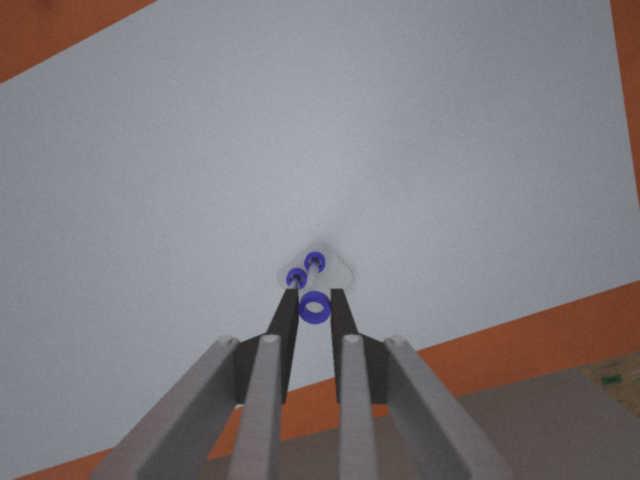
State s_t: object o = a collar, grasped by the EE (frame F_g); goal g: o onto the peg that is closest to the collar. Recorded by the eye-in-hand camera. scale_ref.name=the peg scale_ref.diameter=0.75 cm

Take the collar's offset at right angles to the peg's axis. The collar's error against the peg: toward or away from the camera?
Toward
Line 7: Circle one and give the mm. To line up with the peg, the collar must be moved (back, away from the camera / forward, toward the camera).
Back, away from the camera, 3.3 mm
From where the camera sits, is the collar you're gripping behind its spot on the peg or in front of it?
In front
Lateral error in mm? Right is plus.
3.7 mm
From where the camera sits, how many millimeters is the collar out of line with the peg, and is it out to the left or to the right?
3.7 mm, to the right
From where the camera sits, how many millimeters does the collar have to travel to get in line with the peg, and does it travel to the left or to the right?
3.7 mm, to the left
